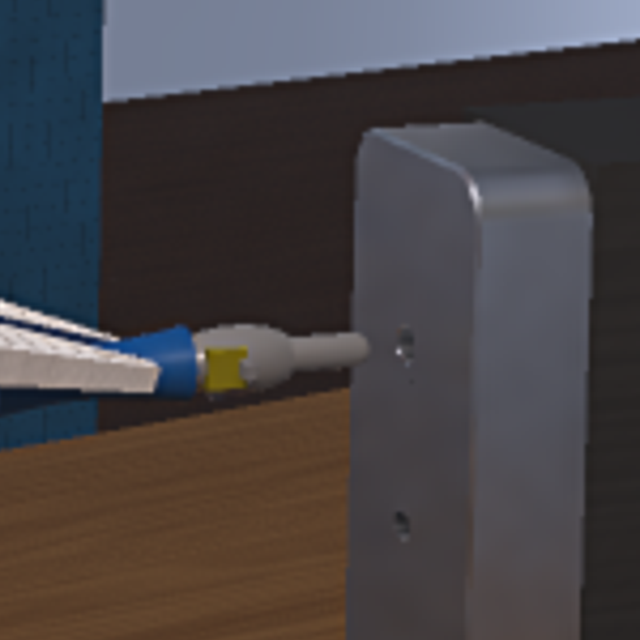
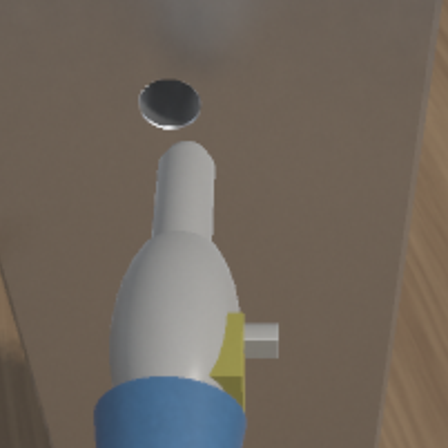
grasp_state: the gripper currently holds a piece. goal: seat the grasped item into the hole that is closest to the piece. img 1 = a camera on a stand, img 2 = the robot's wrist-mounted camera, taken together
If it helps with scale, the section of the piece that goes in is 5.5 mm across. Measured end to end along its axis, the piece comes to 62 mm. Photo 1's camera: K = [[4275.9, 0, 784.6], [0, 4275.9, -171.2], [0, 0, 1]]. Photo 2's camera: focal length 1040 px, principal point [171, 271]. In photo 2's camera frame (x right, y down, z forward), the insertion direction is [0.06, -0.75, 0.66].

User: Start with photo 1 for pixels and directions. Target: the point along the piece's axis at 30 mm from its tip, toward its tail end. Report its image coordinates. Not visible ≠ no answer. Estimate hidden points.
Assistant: [186, 364]

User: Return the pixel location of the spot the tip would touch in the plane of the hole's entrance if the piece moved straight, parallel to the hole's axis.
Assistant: [411, 344]

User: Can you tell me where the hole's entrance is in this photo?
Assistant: [406, 343]

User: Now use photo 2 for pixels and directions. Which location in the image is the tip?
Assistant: [187, 156]

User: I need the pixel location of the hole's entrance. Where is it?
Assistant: [169, 104]

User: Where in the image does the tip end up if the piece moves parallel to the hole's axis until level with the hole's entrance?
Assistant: [191, 101]

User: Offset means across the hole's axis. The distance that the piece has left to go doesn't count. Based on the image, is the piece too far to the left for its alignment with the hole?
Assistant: No

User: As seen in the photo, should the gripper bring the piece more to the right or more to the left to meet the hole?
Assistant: It should bring it more to the left.

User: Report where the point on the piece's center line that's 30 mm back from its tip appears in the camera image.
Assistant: [170, 416]

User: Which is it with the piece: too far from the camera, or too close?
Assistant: Too close to the camera, 1 mm.

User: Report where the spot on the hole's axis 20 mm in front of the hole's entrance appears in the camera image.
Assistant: [156, 248]

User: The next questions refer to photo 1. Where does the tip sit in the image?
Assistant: [364, 348]

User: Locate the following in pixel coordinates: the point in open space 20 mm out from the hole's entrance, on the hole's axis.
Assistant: [290, 354]
